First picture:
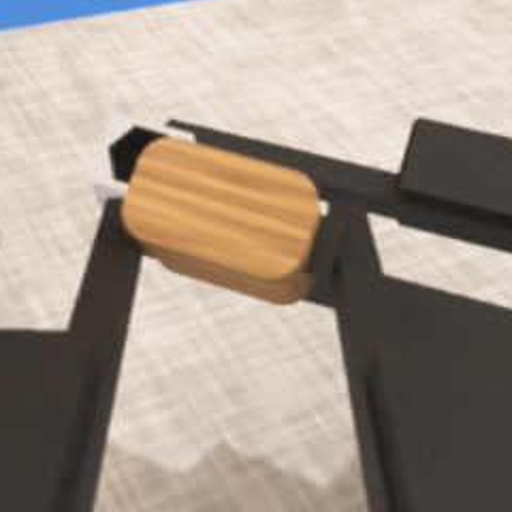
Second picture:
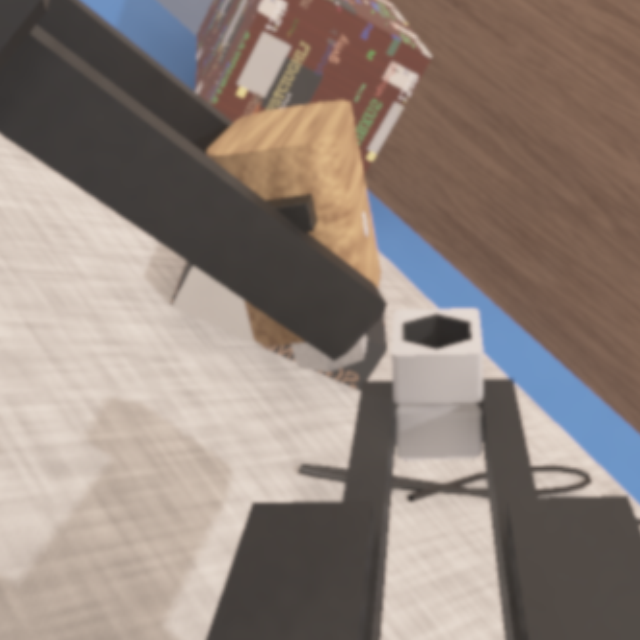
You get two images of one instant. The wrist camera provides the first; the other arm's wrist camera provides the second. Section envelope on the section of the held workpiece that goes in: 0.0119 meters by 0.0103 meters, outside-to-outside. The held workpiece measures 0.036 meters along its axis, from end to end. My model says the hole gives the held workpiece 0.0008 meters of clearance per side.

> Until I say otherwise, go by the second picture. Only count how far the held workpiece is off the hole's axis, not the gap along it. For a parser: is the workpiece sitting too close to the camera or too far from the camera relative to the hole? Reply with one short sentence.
It is too close to the camera.
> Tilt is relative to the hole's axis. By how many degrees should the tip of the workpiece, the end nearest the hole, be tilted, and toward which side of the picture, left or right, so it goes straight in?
7° to the left
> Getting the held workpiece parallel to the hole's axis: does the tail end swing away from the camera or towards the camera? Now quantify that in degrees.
Towards, 4°
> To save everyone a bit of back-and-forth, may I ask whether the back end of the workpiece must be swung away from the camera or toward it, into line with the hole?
Toward
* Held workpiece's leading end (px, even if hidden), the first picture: [245, 252]
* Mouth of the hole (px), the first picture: [141, 157]
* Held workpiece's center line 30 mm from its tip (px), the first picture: [223, 214]
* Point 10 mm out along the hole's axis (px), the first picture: [135, 137]
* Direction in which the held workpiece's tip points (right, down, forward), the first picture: [0.14, 0.32, 0.94]
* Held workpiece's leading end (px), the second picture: [332, 355]
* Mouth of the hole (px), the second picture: [436, 330]
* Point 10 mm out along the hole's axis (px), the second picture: [435, 281]
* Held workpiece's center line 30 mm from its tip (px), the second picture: [292, 165]
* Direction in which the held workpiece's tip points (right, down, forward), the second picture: [0.15, 0.91, 0.40]
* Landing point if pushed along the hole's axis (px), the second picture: [337, 412]
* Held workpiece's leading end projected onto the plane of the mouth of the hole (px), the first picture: [245, 269]
